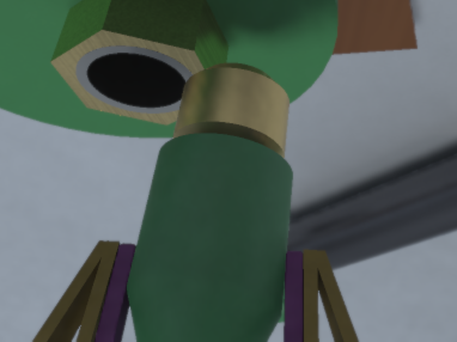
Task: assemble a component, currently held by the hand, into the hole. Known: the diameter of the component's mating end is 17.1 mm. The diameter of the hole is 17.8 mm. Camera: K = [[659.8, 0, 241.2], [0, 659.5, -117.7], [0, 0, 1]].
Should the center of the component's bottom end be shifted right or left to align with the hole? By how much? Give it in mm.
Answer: Left, 17.0 mm

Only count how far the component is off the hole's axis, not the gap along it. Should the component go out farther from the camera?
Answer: Yes

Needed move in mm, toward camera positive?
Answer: -9.4 mm

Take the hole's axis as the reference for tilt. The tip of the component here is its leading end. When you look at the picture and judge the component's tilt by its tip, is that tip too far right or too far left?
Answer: The tip is too far right.

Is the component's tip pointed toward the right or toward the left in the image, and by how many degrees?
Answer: Toward the right, 2.3°

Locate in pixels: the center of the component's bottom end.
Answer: (238, 83)

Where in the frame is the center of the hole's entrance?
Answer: (137, 81)

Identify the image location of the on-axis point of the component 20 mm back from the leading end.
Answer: (218, 208)

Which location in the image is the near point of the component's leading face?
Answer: (244, 64)

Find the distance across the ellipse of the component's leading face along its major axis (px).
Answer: 73 px

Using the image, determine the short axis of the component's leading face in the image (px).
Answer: 38 px

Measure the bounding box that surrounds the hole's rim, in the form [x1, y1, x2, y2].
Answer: [87, 52, 186, 107]

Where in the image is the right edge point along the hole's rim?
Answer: (186, 90)

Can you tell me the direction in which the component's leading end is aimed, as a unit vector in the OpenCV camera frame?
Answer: [0.14, -0.67, 0.73]

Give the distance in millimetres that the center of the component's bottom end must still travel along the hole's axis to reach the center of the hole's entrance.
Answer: 2.6 mm

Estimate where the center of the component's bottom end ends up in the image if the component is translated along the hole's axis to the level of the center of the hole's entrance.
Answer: (240, 69)

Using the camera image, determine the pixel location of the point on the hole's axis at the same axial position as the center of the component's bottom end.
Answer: (133, 94)

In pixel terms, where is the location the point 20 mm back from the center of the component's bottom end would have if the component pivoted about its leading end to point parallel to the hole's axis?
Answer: (224, 209)
